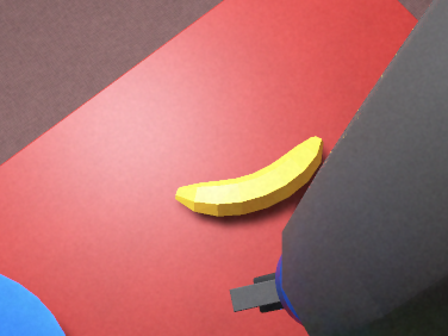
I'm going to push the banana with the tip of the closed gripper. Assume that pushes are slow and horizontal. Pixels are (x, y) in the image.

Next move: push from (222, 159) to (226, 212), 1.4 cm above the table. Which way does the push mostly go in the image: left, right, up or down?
down

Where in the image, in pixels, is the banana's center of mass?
(257, 184)

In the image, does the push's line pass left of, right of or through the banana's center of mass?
Left of it

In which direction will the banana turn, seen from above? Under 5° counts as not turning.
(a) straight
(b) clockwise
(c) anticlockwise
c
